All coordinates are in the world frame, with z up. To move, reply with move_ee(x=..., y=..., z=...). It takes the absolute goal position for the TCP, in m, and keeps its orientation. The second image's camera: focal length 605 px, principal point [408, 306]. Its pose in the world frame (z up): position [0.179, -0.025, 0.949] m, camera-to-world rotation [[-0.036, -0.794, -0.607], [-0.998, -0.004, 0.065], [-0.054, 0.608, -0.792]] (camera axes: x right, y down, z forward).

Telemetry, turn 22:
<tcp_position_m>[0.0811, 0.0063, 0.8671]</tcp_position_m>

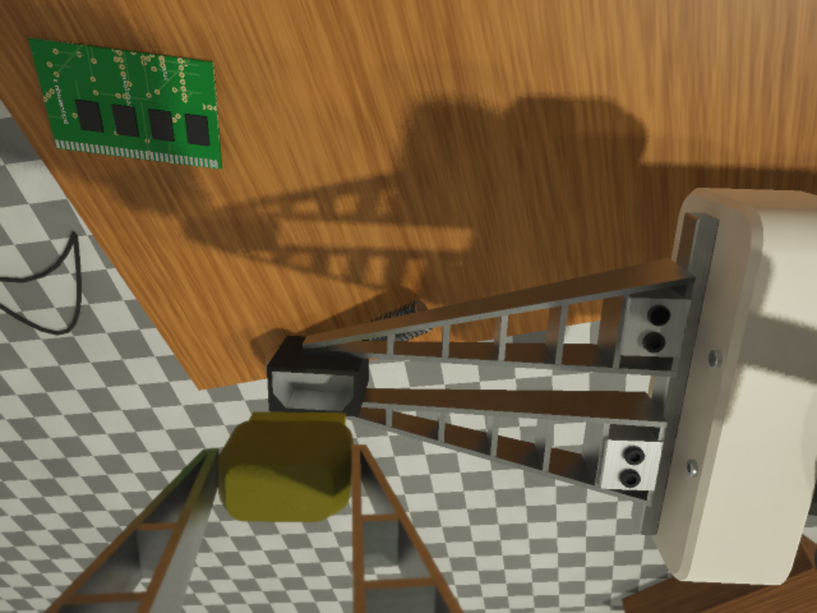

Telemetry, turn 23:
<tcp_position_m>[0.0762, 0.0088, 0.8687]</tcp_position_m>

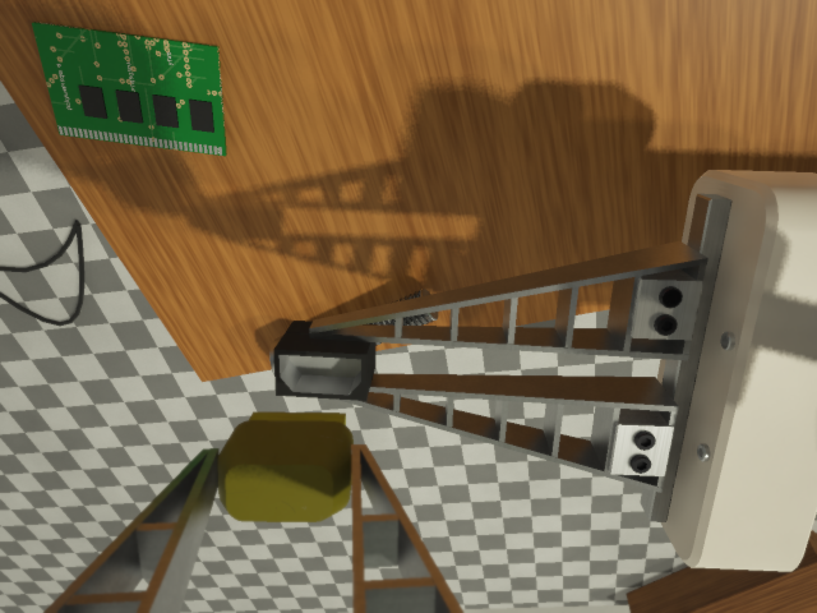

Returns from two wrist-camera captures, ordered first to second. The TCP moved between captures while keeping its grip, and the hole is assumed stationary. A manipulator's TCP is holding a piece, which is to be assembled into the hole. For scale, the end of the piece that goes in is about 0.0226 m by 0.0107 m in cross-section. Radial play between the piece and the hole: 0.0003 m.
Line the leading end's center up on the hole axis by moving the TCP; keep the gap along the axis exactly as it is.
move_ee(x=0.0796, y=0.0085, z=0.8676)

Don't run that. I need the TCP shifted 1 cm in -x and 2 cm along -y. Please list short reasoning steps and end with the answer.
Now at [0.0762, 0.0088, 0.8687]
Move by [-0.0100, -0.0200, 0.0000]
x: 0.0762 - 0.0100 = 0.0662
y: 0.0088 - 0.0200 = -0.0112
z: 0.8687 + 0.0000 = 0.8687
=> move_ee(x=0.0662, y=-0.0112, z=0.8687)

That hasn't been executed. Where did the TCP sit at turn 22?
[0.0811, 0.0063, 0.8671]
